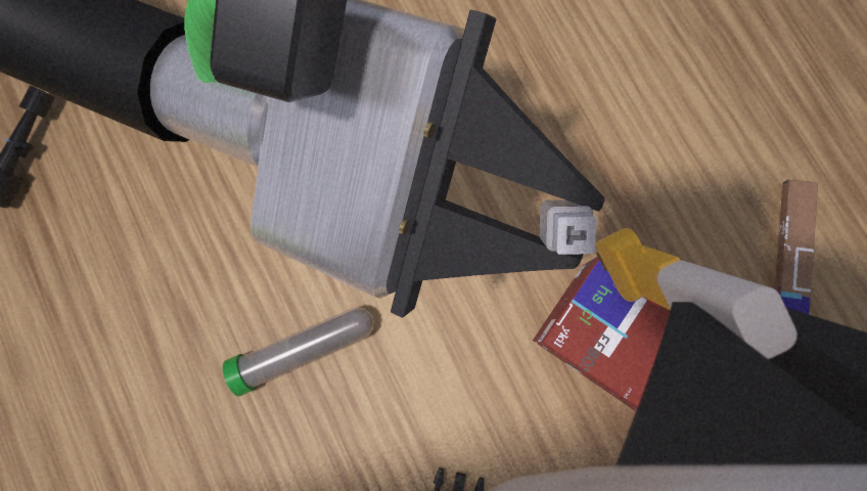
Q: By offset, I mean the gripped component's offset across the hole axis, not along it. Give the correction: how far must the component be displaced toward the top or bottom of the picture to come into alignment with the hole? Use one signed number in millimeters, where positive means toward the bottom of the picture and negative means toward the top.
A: -1.1 mm
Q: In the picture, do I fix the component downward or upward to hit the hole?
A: Fix it upward in the picture.
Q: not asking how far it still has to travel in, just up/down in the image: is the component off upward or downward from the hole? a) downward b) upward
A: a
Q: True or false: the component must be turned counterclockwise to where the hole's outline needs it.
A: False
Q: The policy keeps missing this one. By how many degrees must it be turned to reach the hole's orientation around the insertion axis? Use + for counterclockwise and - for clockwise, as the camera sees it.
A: -27°
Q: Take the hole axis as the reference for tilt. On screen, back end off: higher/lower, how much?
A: Higher, 8°
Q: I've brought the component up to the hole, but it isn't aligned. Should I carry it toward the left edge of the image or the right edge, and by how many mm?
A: The left edge, 4.0 mm
